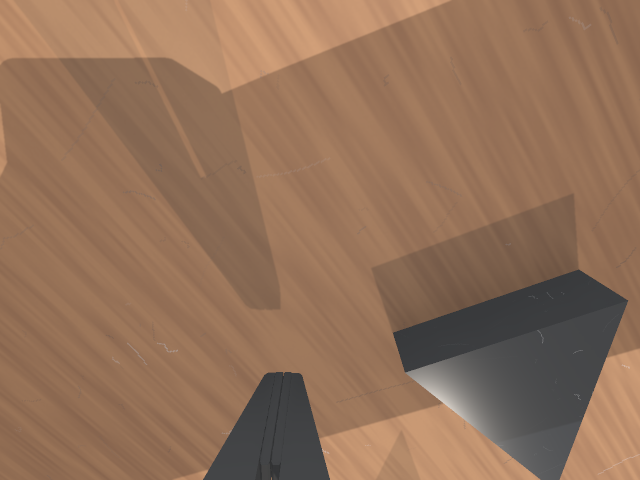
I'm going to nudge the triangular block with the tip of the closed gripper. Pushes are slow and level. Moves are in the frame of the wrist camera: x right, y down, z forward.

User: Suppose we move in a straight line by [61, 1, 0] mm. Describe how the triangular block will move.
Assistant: It slides, and turns clockwise by about 20° (seen from above).

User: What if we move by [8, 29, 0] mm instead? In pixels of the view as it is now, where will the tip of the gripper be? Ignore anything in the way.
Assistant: [310, 479]

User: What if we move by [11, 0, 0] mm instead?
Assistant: [321, 379]

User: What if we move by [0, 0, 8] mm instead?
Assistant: [286, 370]
